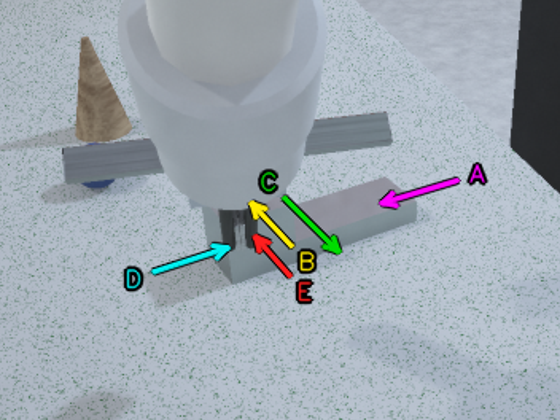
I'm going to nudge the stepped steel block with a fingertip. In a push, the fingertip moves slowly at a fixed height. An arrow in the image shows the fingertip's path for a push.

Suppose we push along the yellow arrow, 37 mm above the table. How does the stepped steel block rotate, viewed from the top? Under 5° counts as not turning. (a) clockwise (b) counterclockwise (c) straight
a
